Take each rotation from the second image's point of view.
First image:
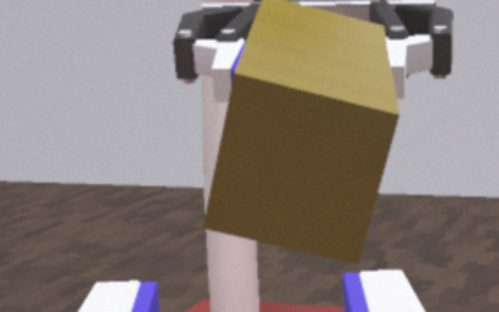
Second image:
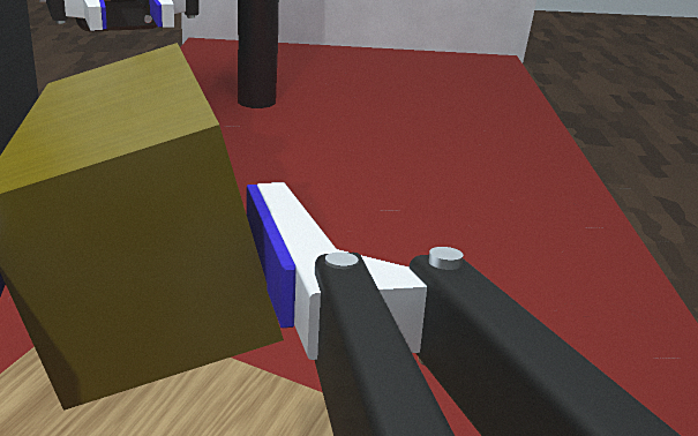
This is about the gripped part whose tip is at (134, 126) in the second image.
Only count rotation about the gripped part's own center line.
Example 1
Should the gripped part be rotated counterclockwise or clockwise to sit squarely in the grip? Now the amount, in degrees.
clockwise, 16°
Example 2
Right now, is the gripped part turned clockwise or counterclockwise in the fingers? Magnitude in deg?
counterclockwise, 16°
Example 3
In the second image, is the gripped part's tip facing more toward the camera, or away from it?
away
